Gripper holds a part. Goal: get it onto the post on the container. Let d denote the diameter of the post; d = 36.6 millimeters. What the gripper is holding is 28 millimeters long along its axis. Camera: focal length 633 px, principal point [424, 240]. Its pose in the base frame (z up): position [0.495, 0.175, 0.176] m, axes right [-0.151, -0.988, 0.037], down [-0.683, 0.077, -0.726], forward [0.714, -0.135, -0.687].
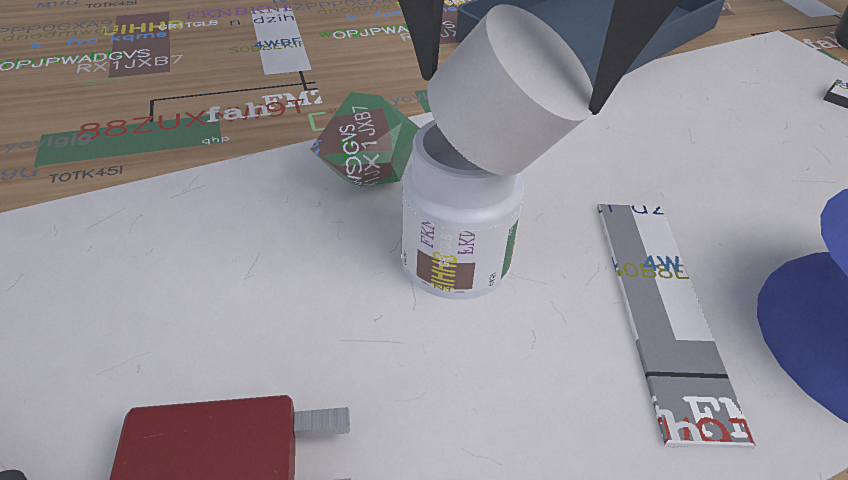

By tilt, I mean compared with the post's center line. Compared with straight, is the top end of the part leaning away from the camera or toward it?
Toward

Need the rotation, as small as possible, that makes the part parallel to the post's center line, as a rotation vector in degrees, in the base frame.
[-30, 15, 0]

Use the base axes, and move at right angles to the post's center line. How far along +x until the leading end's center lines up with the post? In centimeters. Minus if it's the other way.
0.6

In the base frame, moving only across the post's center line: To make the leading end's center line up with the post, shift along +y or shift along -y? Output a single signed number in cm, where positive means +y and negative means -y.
0.2

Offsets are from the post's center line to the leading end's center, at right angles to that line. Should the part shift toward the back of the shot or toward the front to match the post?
Toward the back

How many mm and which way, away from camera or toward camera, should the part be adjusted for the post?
5 mm away from the camera.

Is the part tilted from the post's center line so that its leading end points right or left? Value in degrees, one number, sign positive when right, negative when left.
-33.3

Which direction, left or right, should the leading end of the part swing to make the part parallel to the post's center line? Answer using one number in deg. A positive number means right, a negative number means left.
33.3

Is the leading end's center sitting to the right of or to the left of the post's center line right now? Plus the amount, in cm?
Right, 0.3 cm

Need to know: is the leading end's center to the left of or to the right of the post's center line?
Right

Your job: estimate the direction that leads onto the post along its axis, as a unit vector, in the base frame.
[0.00, 0.00, -1.00]

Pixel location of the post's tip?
[467, 143]

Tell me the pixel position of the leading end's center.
[480, 120]

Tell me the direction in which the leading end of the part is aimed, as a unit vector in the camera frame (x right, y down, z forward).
[-0.56, 0.47, 0.68]

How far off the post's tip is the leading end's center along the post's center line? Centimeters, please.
1.2 cm

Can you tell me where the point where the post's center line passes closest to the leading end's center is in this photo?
[470, 110]

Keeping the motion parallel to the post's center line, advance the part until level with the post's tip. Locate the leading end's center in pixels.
[476, 153]
